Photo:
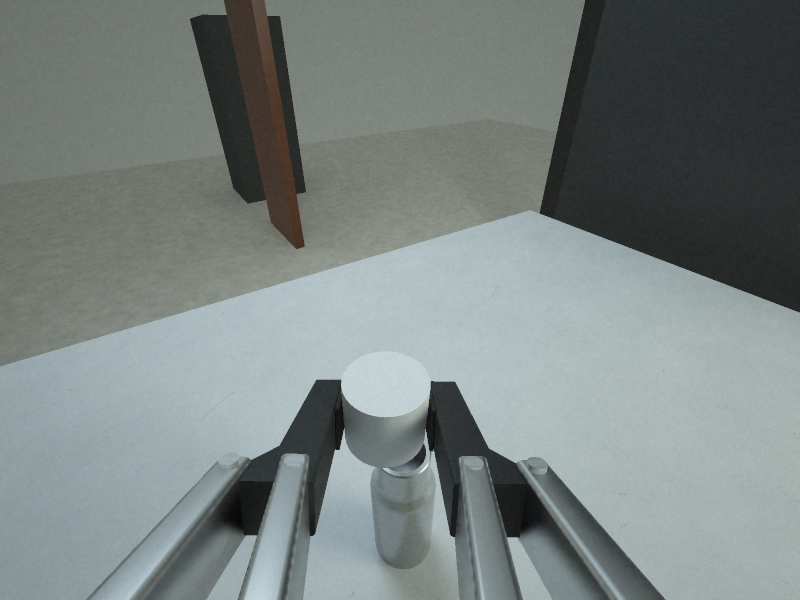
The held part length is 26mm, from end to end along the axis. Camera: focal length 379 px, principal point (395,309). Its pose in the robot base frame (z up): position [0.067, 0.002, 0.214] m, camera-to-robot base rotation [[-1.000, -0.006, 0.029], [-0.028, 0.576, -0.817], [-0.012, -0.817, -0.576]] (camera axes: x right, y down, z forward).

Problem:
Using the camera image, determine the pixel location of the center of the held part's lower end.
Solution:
(385,431)
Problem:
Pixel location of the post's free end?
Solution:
(402,451)
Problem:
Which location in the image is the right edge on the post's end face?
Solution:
(430,450)
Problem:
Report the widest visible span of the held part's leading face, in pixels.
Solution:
79 px
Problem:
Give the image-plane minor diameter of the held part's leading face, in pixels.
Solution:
67 px
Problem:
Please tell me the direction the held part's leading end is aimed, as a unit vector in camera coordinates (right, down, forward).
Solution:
[-0.03, 0.82, 0.58]
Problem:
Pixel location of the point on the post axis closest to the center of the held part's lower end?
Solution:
(402,416)
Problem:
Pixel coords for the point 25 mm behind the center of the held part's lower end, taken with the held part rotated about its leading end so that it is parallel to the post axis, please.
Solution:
(382,383)
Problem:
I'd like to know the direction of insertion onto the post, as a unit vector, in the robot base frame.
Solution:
[0.00, 0.00, -1.00]
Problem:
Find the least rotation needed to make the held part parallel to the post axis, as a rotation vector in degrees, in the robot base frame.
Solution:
[0, 2, 0]
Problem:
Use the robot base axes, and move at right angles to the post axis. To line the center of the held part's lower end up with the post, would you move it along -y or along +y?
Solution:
-y
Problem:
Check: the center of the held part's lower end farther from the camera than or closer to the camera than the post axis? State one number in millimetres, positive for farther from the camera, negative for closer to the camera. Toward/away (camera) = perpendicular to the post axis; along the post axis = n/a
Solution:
-6.8
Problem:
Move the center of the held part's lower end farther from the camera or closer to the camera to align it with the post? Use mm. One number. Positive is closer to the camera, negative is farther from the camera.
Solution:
-6.8
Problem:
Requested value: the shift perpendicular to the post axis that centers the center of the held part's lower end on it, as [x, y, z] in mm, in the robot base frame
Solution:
[-6.4, -7.1, 0.0]
